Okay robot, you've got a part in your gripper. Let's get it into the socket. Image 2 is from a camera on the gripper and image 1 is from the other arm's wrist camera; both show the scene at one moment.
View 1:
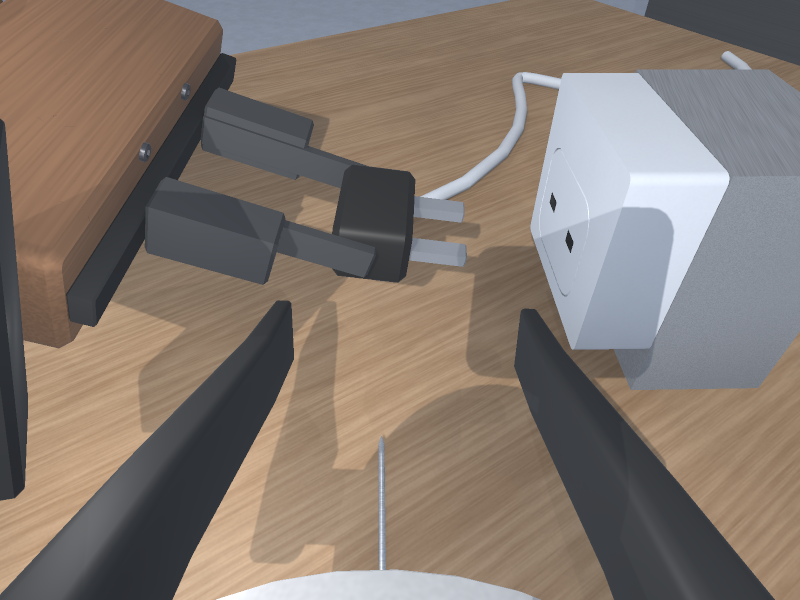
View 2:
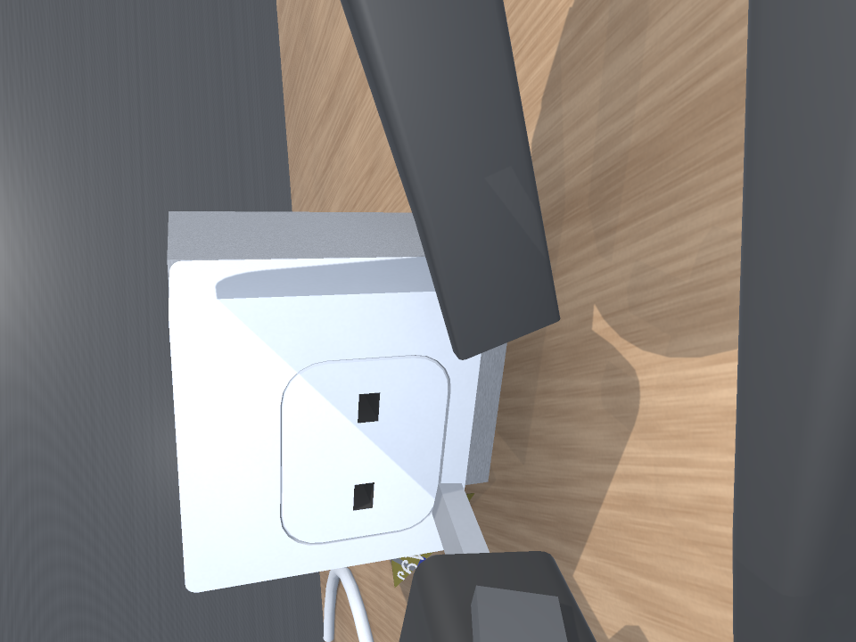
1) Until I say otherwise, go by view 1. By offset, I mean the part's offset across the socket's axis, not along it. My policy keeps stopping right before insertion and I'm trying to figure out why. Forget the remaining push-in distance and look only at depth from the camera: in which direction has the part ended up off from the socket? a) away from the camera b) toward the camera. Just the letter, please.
a
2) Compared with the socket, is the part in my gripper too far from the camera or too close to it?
It's too far from the camera.
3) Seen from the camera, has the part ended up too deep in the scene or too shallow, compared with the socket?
Too deep
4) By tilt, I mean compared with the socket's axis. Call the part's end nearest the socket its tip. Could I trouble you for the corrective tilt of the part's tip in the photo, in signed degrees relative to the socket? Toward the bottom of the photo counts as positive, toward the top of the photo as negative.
-7°
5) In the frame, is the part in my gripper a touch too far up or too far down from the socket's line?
down
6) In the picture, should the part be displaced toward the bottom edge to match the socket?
No
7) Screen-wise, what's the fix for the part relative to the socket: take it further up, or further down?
Take it further up on the screen.
